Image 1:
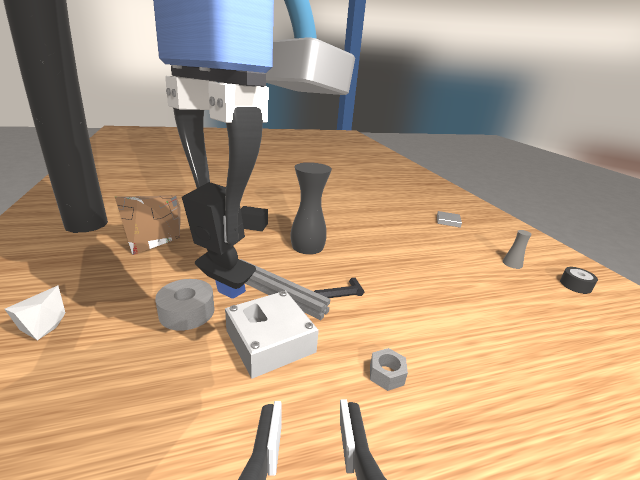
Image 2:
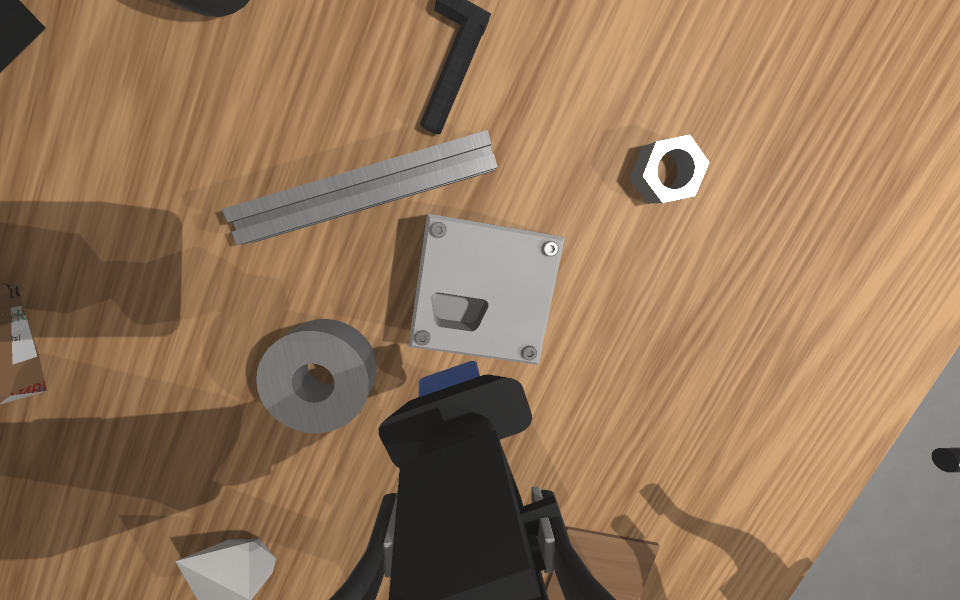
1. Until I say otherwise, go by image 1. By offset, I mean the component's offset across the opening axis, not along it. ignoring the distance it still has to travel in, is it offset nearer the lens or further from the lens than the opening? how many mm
nearer the lens, 6.3 mm

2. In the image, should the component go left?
No

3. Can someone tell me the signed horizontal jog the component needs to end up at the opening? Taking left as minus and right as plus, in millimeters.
+17.4 mm

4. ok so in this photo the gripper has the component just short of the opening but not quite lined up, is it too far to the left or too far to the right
too far to the left

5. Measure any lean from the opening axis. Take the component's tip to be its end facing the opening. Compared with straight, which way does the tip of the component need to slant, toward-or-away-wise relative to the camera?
Toward the camera

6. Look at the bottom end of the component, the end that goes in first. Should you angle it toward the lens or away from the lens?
toward

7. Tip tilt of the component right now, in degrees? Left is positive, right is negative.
-6°

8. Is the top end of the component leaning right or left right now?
Left

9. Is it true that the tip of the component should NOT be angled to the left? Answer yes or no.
no

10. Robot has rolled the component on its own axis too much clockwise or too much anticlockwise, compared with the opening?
anticlockwise

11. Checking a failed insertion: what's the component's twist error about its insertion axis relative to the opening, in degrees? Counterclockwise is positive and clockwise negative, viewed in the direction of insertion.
28°
